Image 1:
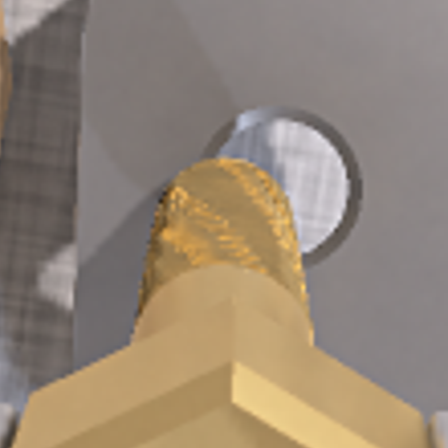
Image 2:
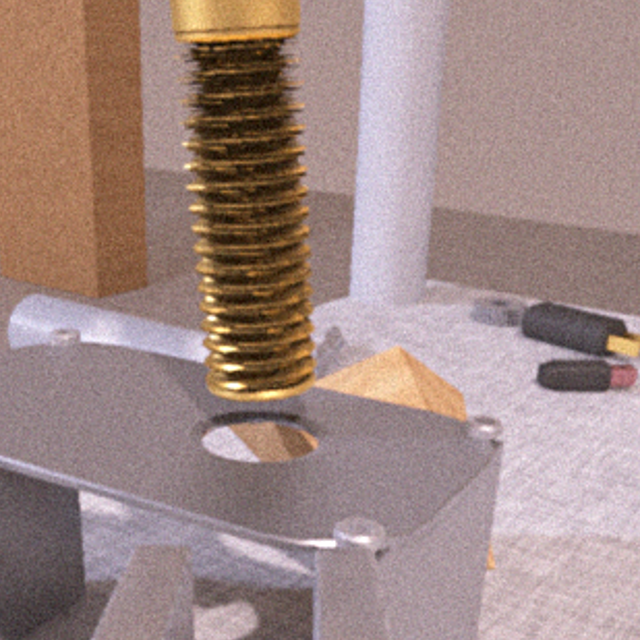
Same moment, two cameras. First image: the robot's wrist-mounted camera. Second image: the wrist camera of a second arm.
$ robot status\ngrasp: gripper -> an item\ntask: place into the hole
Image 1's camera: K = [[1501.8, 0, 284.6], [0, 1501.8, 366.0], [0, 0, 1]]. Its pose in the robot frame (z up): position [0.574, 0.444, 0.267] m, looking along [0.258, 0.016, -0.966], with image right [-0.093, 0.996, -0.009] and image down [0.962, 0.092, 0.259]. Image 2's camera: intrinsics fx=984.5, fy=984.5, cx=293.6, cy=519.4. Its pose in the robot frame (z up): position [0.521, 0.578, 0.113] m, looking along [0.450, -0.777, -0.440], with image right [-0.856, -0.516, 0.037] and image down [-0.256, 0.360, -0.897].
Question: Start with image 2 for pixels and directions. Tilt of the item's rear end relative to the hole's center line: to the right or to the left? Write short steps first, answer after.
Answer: Tip at (262, 384)
50 mm back along its center line: (240, 74)
If it were straight, that would be at (269, 74)
The difference has a component of 29.4 px to the left
At about 6.49 px/mm, that's 29.4 / 6.49 = 4.5 mm
Its rear end leans asin(4.5 / 50) = 5° that way, so its tip points to the right
So: left

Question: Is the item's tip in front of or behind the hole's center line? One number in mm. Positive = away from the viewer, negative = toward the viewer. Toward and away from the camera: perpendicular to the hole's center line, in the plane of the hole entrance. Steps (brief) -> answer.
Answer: Tip at (262, 384), hole at (260, 434)
Gap along the axis ≈ 6.2 mm
Pushed straight in, it lands at (261, 417)
Its miss has a component of 17.0 px away from the viewer
Scale that way ≈ 2.02 px/mm
Offset = 17.0 / 2.02 = 8.4 mm
So: 8.4
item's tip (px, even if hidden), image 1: (224, 224)
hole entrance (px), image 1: (278, 191)
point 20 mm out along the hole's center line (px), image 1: (276, 213)
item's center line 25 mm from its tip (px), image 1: (223, 272)
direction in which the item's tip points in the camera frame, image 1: [-0.04, -0.33, 0.94]
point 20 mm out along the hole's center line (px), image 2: (263, 320)
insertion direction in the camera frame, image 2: [-0.04, 0.90, 0.44]
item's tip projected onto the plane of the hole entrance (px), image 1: (226, 216)
